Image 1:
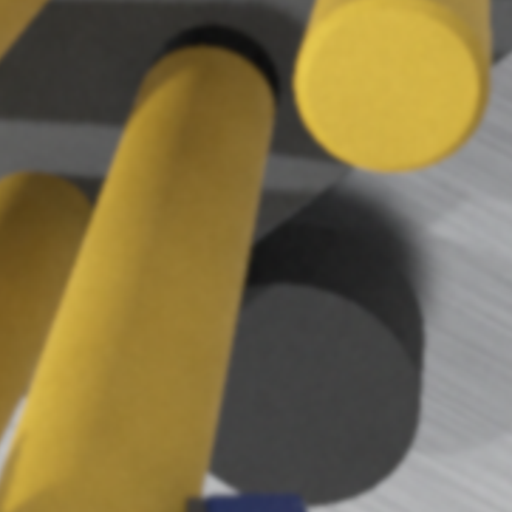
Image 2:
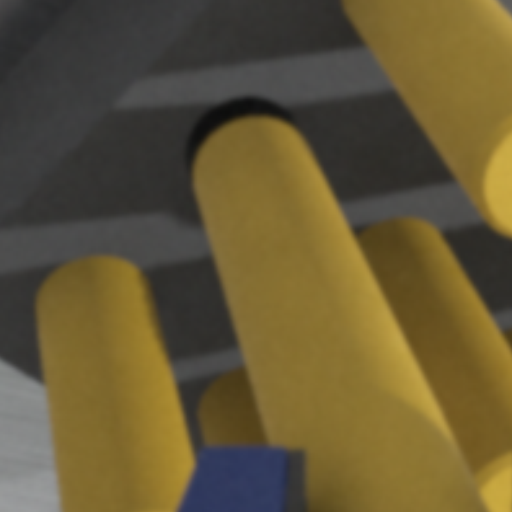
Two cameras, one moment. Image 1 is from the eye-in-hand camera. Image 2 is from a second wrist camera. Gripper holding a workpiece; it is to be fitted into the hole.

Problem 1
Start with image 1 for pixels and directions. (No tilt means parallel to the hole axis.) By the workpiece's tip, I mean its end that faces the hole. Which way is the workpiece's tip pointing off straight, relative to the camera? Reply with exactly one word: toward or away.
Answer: toward

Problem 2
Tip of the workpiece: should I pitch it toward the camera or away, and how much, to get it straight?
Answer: Away, 4°

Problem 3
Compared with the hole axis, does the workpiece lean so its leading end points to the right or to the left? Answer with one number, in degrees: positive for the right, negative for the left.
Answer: -4

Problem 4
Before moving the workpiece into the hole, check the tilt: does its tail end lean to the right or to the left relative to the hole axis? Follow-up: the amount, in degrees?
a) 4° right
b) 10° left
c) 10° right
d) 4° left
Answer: a
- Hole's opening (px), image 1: [213, 88]
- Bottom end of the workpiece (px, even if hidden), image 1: [206, 106]
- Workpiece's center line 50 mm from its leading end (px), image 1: [154, 294]
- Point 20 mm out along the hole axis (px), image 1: [191, 138]
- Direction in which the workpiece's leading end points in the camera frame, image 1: [0.22, -0.44, 0.87]
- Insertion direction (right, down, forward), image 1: [0.26, -0.37, 0.90]
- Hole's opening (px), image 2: [244, 150]
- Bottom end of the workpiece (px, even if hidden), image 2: [252, 170]
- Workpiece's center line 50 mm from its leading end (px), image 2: [313, 325]
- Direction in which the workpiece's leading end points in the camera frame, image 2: [-0.22, -0.36, 0.91]
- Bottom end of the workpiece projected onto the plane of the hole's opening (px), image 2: [244, 150]
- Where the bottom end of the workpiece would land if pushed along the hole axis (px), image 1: [213, 88]
